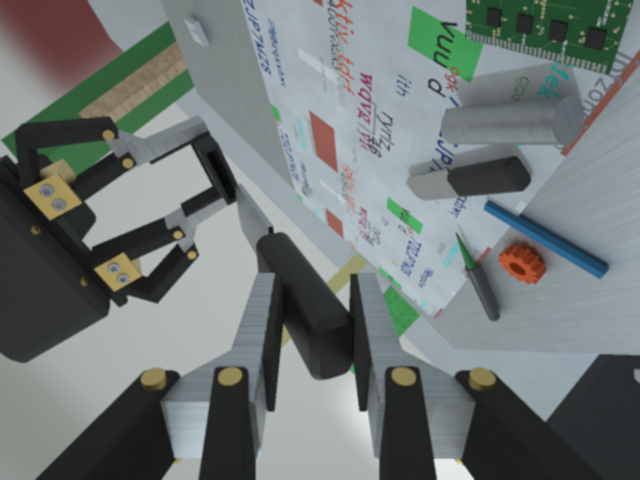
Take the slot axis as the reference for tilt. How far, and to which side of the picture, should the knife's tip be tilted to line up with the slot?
2° to the left
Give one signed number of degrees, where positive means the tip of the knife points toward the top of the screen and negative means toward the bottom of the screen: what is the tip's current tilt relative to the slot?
-2
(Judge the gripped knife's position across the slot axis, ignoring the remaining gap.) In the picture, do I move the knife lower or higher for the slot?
Move it higher in the picture.
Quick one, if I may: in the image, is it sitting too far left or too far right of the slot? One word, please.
right
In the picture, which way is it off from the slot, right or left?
right
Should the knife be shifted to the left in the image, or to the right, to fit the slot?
It should be shifted to the left.
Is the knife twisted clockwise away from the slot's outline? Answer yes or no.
Yes
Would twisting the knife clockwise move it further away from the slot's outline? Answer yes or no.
Yes
